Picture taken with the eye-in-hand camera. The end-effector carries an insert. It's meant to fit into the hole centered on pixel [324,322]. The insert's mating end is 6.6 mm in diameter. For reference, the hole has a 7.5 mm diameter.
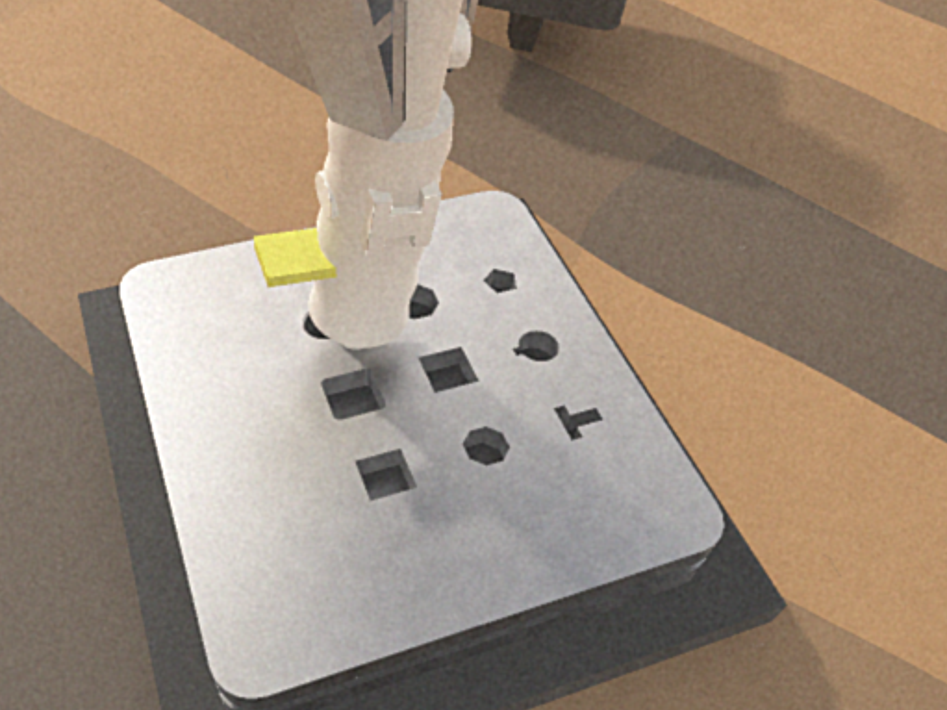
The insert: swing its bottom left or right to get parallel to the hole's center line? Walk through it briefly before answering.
Bottom at x=354, y=336
50 mm back along its center line: x=394, y=109
If it were straight, that would be at x=353, y=99
The difference has a component of 40.2 px right
At about 7.19 px/mm, that's 40.2 / 7.19 = 5.6 mm
Its top leans asin(5.6 / 50) = 6° that way, so its bottom points left
Answer: Right
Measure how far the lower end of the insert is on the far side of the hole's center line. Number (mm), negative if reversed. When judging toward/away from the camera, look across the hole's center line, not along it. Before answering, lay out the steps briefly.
Bottom at x=354, y=336, hole at x=324, y=322
Gap along the axis ≈ 0.5 mm
Pushed straight in, it lands at x=354, y=337
Its miss has a component of 15.5 px to the near side
Scale that way ≈ 4.05 px/mm
Offset = 15.5 / 4.05 = 3.8 mm
Answer: -3.8
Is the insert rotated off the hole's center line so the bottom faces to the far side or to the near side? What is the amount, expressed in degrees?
Far side, 2 degrees
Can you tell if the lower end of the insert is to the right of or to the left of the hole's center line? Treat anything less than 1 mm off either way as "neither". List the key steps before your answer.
Bottom at x=354, y=336, hole at x=324, y=322
Gap along the axis ≈ 0.5 mm
Pushed straight in, it lands at x=354, y=337
Its miss has a component of 29.7 px right
Scale that way ≈ 5.39 px/mm
Offset = 29.7 / 5.39 = 5.5 mm
Answer: Right
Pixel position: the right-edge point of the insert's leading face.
x=371, y=337
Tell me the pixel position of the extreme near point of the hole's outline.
x=324, y=337
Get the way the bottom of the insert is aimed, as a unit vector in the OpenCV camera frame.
[-0.15, 0.56, 0.81]
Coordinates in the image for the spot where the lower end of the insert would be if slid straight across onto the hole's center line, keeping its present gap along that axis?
x=323, y=321
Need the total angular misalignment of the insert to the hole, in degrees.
7 degrees
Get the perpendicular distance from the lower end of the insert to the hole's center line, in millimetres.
6.7 mm
